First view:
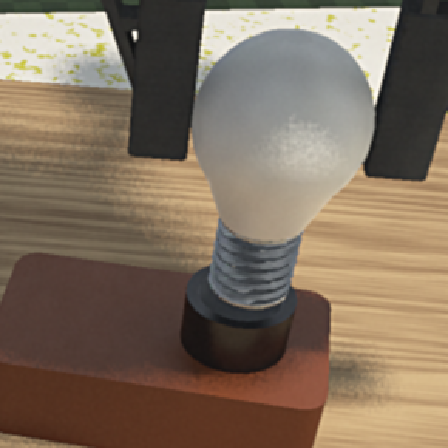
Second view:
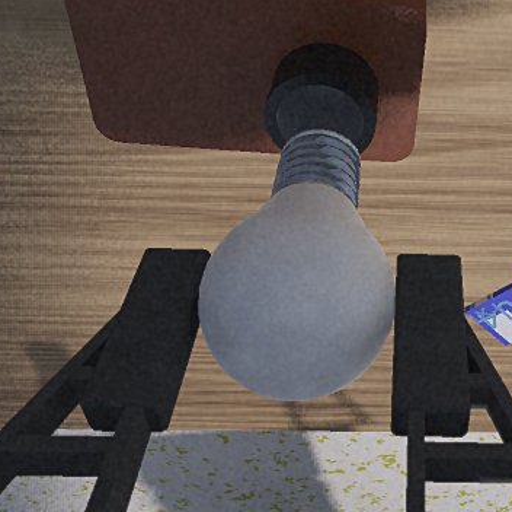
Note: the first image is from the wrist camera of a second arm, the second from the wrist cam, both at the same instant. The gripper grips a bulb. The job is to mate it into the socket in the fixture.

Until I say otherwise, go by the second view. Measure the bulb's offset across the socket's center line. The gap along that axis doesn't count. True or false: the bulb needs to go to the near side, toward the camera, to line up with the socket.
True
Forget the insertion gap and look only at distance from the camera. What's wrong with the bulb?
Too far from the camera.
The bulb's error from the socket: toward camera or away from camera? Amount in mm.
Away from camera, 4.8 mm.
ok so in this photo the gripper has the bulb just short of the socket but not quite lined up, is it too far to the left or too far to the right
too far to the right
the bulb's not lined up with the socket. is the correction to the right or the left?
to the left
